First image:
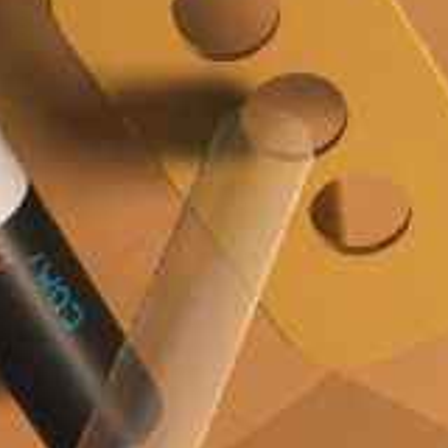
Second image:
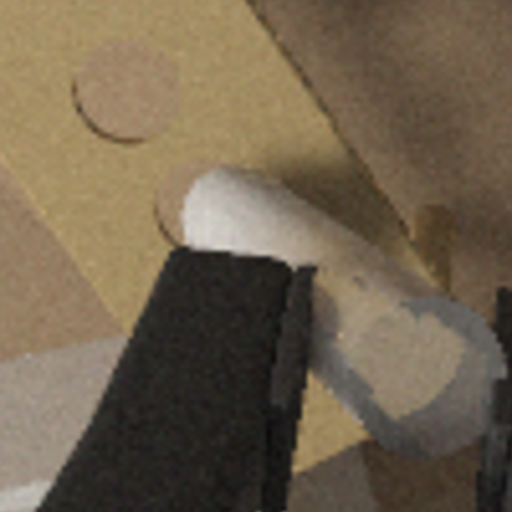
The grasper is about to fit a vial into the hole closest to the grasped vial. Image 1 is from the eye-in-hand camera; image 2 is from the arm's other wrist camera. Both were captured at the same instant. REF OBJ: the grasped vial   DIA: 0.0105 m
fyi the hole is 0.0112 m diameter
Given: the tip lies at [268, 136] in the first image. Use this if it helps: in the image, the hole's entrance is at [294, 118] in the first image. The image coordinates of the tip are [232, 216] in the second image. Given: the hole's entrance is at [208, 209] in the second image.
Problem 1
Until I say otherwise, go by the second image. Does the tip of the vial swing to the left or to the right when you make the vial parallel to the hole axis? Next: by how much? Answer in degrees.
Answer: Right, 11°
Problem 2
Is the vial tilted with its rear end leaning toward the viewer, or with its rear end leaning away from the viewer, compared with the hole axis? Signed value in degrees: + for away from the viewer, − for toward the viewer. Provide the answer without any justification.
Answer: -19
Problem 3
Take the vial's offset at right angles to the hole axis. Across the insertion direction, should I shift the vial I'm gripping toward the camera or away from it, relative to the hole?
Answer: I should shift it away from the camera.
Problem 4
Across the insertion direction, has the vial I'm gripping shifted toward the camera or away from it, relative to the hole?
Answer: It has shifted toward the camera.
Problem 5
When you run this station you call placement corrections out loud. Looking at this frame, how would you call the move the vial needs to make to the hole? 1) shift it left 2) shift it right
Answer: 1
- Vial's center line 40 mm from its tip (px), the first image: [146, 429]
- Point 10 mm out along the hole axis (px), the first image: [297, 169]
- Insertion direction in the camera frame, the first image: [0.13, -0.63, 0.76]
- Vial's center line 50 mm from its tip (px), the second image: [338, 303]
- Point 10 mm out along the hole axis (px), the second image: [194, 247]
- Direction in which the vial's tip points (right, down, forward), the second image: [-0.18, -0.03, 0.98]
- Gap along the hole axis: 2.9 mm
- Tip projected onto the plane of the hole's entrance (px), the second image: [235, 205]
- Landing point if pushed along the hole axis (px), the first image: [267, 122]
